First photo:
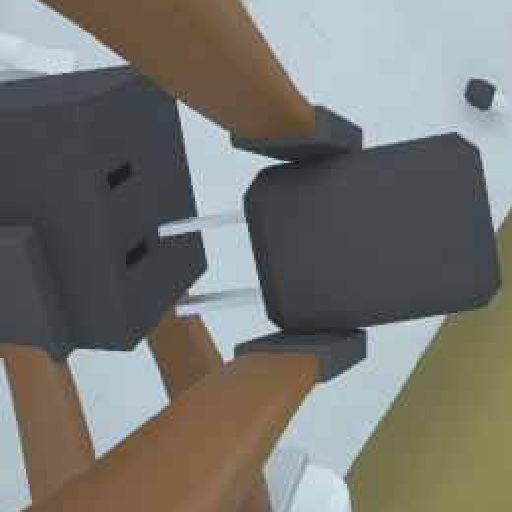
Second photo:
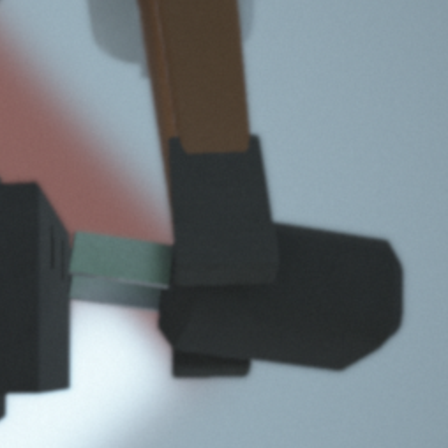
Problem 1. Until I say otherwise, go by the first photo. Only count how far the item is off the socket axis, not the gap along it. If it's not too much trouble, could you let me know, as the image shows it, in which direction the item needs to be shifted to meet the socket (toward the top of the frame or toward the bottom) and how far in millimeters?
Toward the top of the frame, 8.4 mm
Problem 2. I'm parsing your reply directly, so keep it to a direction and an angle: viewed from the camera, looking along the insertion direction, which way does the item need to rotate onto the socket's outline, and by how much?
counterclockwise 11°
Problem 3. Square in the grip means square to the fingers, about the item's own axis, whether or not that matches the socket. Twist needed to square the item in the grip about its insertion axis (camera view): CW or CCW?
CW
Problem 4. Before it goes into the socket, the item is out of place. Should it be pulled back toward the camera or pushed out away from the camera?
Pulled back
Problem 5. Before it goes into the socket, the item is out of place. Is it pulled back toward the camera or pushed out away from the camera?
Pushed out
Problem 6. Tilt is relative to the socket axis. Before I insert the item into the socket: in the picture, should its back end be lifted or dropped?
Dropped
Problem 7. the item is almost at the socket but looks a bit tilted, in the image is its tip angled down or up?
its tip is angled down.
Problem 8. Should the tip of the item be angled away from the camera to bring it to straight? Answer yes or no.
yes
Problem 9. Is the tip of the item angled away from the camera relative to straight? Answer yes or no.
no
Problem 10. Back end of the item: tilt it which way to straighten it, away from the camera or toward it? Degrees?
Toward the camera, 7°
